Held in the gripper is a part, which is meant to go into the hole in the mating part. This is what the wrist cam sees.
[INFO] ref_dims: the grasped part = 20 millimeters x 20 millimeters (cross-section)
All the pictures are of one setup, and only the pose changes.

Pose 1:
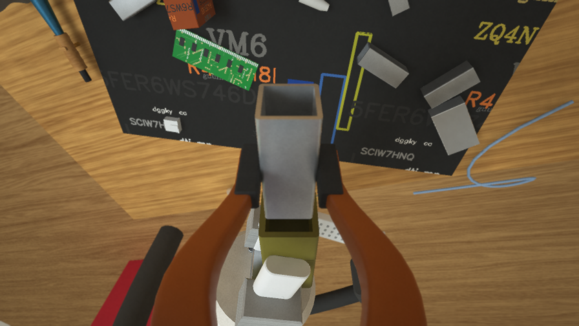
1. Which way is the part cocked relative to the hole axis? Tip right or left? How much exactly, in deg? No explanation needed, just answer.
0°
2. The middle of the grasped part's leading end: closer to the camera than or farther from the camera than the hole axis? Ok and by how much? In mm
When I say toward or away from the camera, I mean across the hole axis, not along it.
0.0 mm
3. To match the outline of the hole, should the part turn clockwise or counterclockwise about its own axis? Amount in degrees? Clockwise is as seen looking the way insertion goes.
0°
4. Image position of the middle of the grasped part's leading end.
(288, 199)

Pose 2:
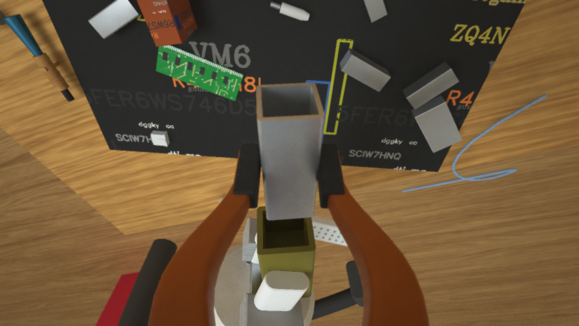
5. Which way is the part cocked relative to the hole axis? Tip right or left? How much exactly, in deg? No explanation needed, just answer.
Left, 1°
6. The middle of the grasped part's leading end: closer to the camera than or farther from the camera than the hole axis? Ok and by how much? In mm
Farther, 2.8 mm
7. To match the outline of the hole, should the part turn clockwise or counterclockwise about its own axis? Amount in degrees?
Clockwise, 1°
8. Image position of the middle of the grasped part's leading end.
(288, 199)

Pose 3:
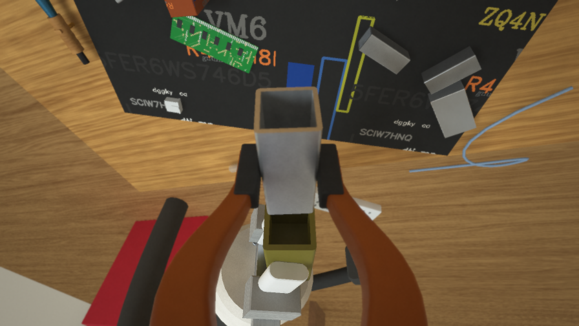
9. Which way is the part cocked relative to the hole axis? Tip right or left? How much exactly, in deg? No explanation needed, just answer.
Right, 1°
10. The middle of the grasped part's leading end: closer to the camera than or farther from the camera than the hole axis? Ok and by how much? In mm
Farther, 2.8 mm
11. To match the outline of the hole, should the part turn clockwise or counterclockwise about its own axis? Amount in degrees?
Clockwise, 2°
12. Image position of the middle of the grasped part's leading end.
(289, 193)

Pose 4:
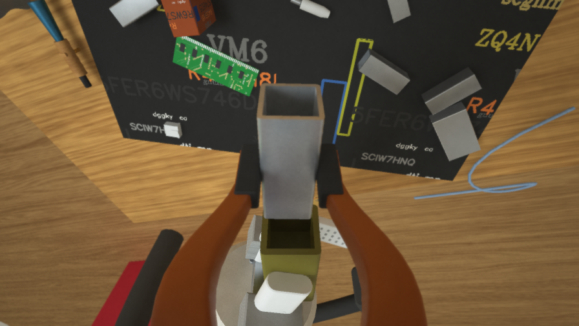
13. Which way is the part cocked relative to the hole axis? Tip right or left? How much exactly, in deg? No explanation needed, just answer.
Left, 1°
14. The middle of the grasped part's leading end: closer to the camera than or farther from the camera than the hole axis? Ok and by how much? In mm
Farther, 5.7 mm
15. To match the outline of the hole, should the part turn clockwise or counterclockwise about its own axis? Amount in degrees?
0°
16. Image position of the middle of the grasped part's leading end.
(287, 199)
